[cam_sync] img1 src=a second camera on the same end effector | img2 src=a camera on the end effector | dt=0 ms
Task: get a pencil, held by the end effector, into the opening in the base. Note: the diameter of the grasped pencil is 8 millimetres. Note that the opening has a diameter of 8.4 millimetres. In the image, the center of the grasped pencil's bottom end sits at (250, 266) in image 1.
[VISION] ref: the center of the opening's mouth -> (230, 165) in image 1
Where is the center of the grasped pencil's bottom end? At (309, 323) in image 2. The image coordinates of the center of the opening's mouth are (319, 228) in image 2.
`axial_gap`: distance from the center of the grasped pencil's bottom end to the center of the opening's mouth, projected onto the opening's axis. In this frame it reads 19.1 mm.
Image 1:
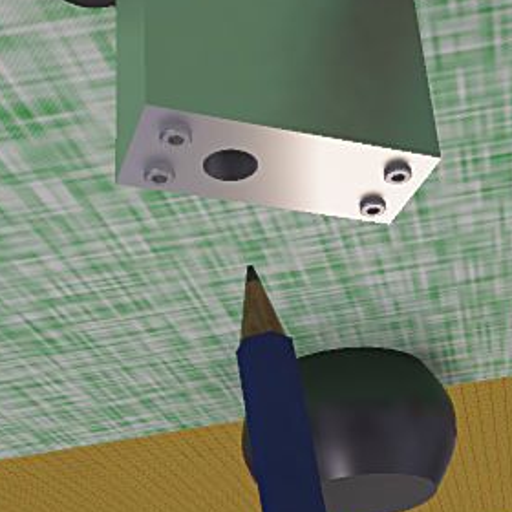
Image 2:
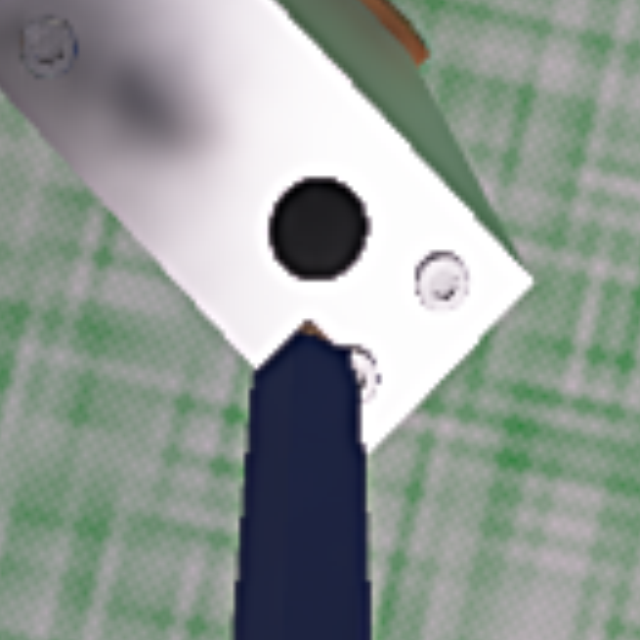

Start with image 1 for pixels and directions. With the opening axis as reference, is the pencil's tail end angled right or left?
right
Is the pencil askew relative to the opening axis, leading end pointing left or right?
left
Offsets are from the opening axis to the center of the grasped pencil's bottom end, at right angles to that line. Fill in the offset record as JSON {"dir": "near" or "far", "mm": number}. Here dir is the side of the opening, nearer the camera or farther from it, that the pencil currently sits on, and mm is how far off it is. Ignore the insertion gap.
{"dir": "near", "mm": 2}
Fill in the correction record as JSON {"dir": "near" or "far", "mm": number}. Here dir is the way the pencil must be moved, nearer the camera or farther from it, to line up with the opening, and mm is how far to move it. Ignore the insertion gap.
{"dir": "far", "mm": 2}
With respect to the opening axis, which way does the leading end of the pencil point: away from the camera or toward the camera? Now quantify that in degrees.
away, 2.5 deg
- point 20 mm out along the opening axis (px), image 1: (236, 278)
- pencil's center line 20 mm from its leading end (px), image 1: (272, 390)
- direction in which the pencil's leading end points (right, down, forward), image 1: [-0.24, -0.85, 0.47]
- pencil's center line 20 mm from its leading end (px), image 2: (307, 427)
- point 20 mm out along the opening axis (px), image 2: (346, 314)
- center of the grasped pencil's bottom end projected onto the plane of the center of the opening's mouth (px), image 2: (286, 240)
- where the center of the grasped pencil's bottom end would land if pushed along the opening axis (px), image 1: (243, 157)
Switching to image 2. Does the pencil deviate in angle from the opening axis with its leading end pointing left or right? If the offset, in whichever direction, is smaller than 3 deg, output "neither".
right
